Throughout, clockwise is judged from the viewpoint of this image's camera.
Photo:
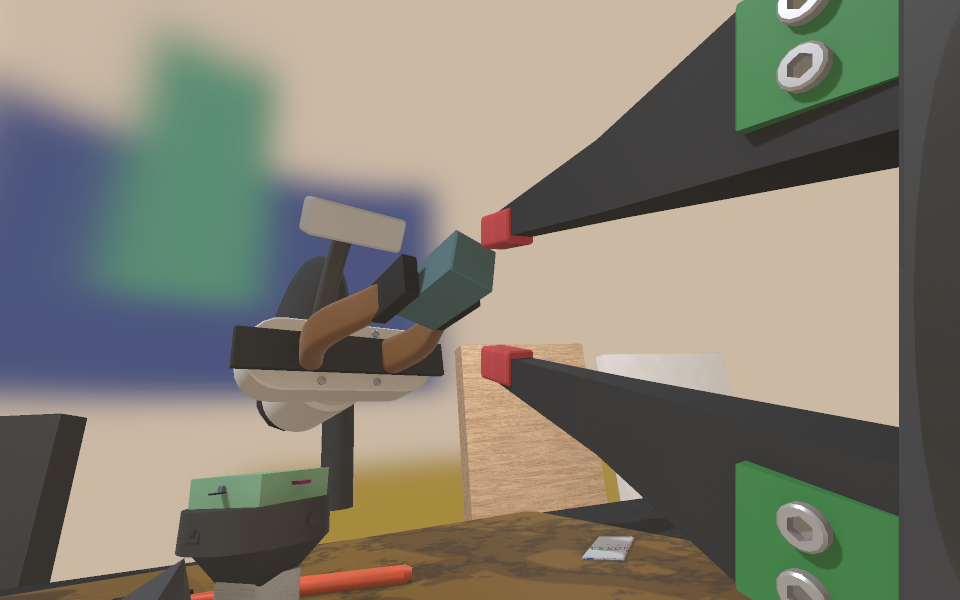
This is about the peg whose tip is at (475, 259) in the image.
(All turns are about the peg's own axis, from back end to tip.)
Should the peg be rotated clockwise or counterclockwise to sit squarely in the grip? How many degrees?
16 deg counterclockwise
